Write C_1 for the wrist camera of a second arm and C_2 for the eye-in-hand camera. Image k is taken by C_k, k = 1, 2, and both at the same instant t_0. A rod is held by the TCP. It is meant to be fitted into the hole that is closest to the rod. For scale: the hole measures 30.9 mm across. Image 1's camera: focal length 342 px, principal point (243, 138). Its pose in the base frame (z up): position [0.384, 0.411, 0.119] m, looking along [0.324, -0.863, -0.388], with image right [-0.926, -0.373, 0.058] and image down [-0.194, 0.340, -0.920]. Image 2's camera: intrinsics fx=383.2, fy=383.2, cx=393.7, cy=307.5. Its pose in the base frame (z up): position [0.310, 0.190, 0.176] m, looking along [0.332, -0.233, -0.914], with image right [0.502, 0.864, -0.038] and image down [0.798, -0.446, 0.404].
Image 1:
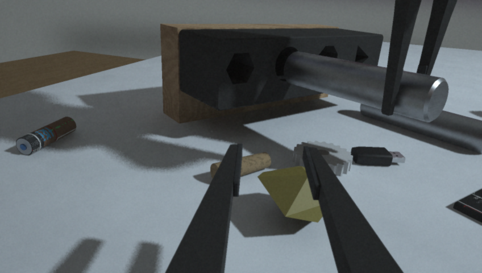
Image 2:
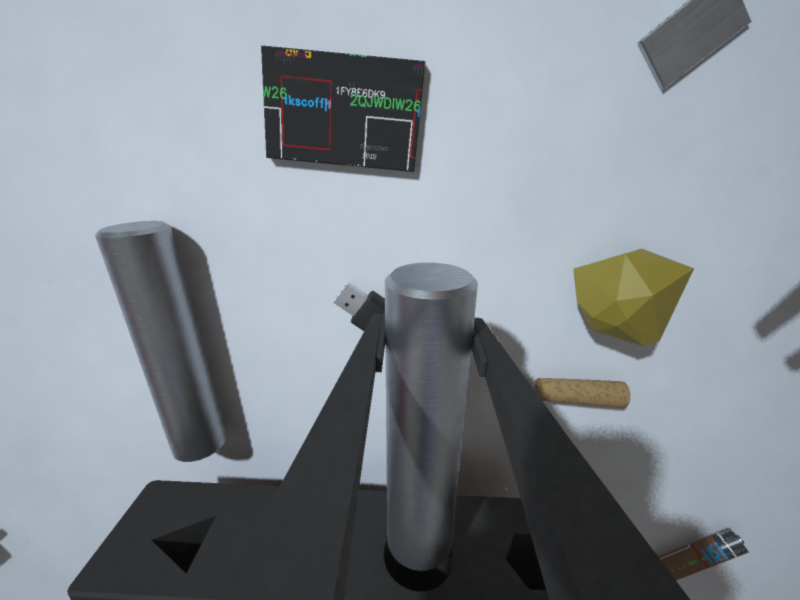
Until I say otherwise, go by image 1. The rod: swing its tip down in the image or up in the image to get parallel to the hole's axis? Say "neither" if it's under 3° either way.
neither

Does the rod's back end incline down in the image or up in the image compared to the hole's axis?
up

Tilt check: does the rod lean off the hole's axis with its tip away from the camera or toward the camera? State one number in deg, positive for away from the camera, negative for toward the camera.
-1
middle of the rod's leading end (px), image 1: (293, 67)
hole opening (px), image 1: (288, 64)
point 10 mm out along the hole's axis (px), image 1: (296, 66)
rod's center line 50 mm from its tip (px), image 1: (340, 78)
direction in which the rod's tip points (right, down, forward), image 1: [-0.61, -0.32, 0.72]
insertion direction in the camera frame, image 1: [-0.59, -0.34, 0.73]
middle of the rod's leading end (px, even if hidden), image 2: (419, 539)
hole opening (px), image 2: (418, 554)
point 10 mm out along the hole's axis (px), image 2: (419, 539)
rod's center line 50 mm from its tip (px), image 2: (423, 455)
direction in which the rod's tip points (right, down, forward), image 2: [0.00, 0.90, 0.43]
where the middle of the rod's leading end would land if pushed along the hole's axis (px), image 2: (418, 550)
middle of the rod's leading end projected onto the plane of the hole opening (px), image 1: (287, 66)

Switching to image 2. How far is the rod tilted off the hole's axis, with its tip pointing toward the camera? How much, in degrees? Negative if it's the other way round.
-1
